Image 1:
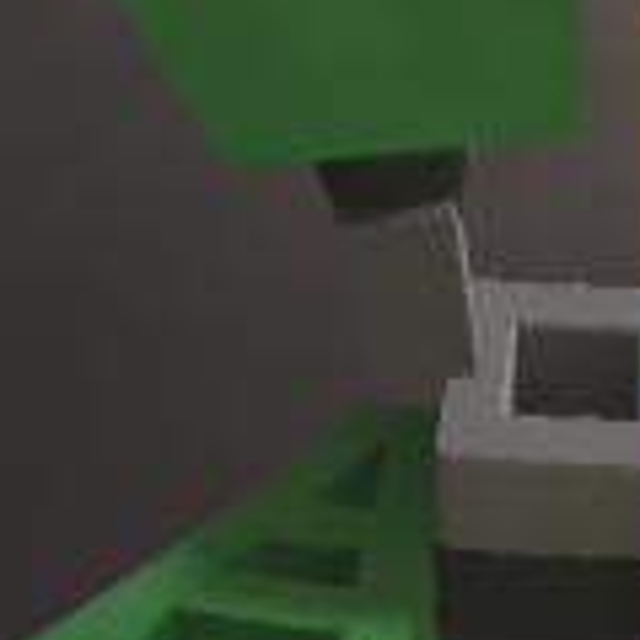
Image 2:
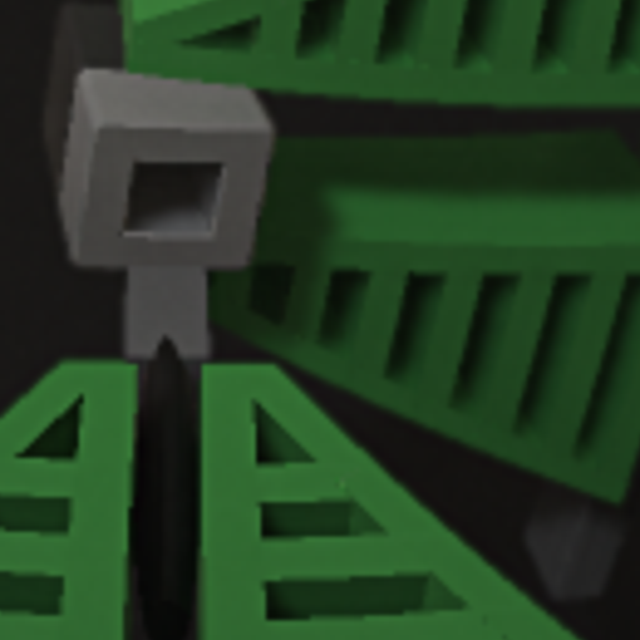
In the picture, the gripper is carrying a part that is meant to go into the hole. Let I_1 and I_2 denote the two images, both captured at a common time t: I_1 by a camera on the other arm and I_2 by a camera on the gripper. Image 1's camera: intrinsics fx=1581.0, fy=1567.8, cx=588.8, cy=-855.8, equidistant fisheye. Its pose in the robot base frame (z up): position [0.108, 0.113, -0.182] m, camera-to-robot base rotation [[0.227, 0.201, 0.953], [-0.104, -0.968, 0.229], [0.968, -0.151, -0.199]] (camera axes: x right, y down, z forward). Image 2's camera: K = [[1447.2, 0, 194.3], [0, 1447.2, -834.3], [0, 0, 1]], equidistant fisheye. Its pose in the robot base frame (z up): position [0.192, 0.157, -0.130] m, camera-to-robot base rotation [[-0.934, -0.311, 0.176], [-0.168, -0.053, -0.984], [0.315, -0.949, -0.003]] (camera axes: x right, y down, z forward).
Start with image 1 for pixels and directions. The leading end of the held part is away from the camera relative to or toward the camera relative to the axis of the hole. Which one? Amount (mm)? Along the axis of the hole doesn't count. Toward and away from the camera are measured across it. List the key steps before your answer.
Image 1: tip at [421, 348], hole at [574, 370]
Image 2: tip at [166, 291], hole at [174, 200]
Let g be the gap along the axis, d the offset away from image 1's camera, and s the offset to the right in image 1
s ≈ -8.2 mm
In image 1 it looks 0.7 mm out along the axis: 0.62 g + 0.78 d + 0.05 s = 0.7
In image 2 it looks 7.1 mm out along the axis: 0.55 g - 0.28 d - 0.79 s = 7.1
Solving: g = 1.3 mm, d = 0.4 mm
So: away, 0.4 mm
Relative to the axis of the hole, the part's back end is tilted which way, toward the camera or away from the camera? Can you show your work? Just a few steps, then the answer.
If it were straight, the part would be seen about 39° from end-on
It's seen about 49° from end-on
Its back end leans 49 - 39 = 10° away from the camera, so its tip points toward the camera
So: away
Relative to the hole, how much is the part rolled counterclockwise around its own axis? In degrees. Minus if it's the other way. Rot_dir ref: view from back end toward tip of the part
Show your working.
Across its tip, its midline runs from [367, 351] to [476, 345]
Matched to the hole, that would run from [367, 346] to [476, 349]
So it's rolled about 7° counterclockwise
So: 7
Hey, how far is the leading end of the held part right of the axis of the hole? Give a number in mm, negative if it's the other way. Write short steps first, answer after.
Tip at [421, 348], hole at [574, 370]
Gap along the axis ≈ 1.4 mm
Pushed straight in, it lands at [422, 362]
Its miss has a component of 152.3 px left
Scale that way ≈ 18.67 px/mm
Offset = 152.3 / 18.67 = 8.2 mm
So: -8.2
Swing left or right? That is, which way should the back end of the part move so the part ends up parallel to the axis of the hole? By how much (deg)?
right, 6°
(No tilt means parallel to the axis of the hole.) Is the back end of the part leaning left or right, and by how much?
Left, 6°
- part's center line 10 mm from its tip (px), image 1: [399, 211]
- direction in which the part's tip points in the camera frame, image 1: [0.07, 1.00, -0.05]
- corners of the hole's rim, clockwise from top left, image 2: [136, 164], [223, 166], [210, 235], [125, 233]
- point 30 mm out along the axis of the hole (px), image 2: [265, 435]
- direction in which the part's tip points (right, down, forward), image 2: [-0.02, 0.07, 1.00]
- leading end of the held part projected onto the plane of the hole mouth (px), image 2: [163, 282]
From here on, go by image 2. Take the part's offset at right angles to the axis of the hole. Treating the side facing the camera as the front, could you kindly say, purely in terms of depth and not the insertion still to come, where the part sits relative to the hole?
Behind it
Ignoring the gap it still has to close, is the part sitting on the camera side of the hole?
No
